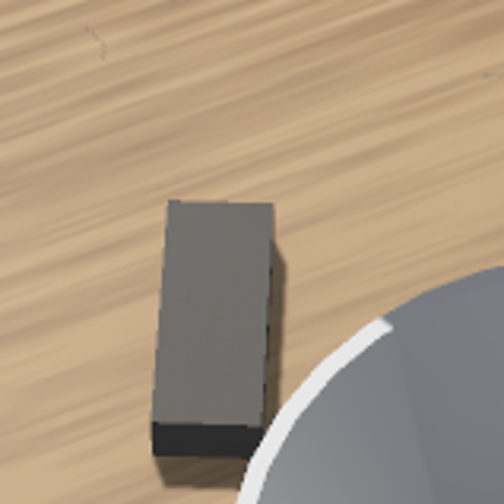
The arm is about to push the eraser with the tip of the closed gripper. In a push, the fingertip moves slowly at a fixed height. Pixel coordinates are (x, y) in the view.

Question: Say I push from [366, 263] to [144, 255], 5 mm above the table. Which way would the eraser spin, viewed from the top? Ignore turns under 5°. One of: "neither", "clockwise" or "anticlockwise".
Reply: anticlockwise
